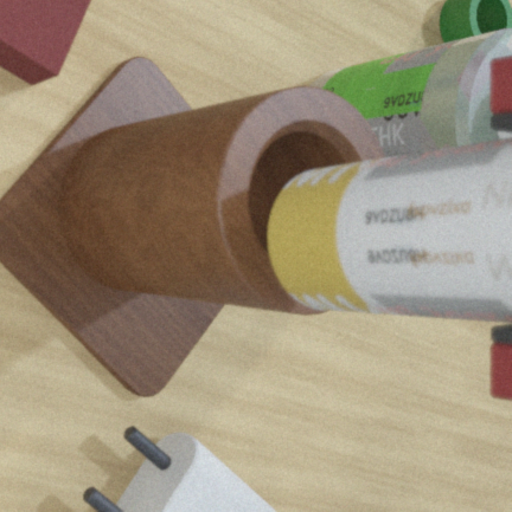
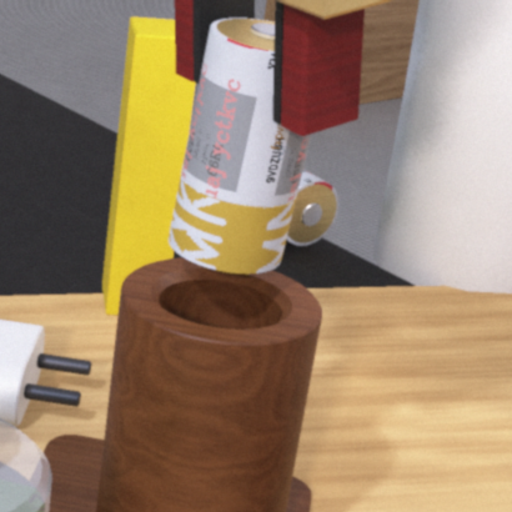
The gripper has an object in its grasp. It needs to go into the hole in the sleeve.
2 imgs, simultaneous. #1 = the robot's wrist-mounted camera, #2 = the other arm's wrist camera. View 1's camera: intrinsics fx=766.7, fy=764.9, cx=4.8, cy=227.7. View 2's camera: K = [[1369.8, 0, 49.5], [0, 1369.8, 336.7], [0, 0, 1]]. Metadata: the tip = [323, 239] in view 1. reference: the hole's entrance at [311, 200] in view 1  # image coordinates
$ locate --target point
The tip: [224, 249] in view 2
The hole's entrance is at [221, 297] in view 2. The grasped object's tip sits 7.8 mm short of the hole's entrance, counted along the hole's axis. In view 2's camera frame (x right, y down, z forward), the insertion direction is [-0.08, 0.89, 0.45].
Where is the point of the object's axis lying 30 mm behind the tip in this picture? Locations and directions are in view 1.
[475, 232]
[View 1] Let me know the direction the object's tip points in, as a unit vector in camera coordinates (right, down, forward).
[-0.36, 0.05, 0.93]
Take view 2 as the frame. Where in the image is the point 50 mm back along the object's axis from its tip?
[271, 35]
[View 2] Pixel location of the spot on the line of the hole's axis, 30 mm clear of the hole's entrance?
[240, 171]
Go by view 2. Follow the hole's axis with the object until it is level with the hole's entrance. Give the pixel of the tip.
[219, 280]
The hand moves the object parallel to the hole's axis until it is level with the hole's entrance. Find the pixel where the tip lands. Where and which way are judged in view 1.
[292, 238]
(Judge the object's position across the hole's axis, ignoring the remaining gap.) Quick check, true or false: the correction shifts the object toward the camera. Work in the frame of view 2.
True
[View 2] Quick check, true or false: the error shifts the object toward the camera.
False
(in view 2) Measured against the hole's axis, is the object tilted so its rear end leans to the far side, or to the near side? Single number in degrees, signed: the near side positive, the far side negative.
0.5
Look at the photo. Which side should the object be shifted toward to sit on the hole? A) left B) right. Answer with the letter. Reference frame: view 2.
B
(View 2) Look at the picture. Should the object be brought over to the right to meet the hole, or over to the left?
right
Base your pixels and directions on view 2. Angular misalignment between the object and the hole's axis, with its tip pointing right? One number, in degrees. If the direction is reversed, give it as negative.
-3.7
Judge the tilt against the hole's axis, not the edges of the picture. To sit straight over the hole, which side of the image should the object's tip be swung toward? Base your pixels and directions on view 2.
Right
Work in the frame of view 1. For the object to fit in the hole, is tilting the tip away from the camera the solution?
No
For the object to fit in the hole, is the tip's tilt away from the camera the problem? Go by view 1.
Yes
